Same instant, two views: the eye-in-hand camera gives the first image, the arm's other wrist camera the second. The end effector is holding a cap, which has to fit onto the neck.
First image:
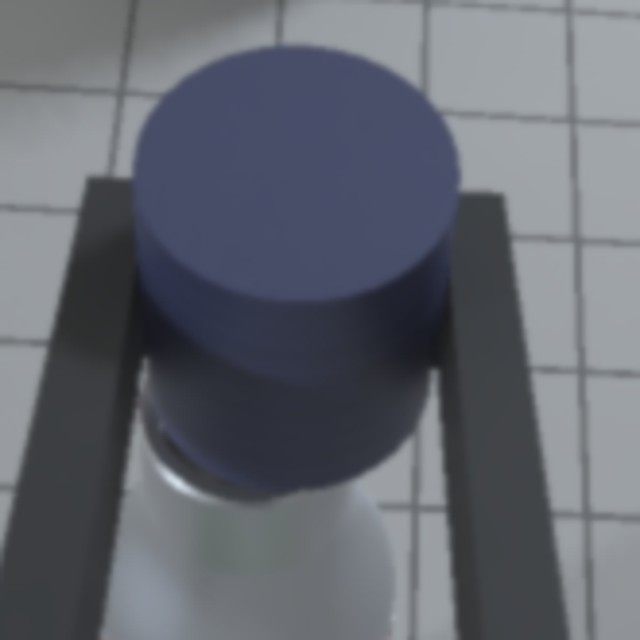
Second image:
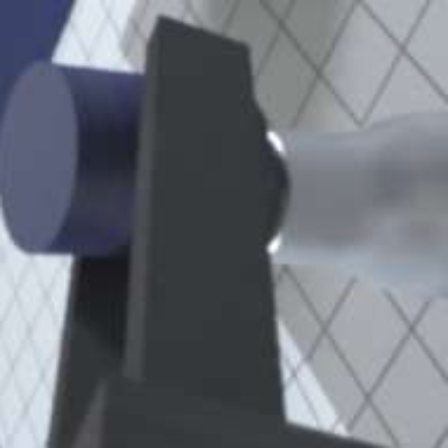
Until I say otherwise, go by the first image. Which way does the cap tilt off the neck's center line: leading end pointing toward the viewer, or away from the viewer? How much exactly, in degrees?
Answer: 0°
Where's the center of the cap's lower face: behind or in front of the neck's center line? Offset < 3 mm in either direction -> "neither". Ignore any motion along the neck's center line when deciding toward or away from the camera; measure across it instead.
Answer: neither
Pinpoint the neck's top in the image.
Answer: (249, 408)
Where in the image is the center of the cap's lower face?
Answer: (290, 369)
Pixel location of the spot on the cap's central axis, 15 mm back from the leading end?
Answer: (294, 268)
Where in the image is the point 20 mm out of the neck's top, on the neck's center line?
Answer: (250, 277)
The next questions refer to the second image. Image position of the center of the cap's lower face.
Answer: (223, 170)
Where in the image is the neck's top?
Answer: (248, 194)
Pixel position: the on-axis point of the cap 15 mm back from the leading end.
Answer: (127, 164)
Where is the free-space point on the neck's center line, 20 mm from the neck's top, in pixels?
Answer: (123, 187)
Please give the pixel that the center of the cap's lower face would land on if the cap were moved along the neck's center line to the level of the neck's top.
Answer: (255, 172)
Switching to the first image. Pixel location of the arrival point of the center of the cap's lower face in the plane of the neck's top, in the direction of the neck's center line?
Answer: (289, 402)
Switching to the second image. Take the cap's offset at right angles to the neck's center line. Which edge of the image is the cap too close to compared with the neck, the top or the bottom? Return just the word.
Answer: top
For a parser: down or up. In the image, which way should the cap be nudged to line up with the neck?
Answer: down
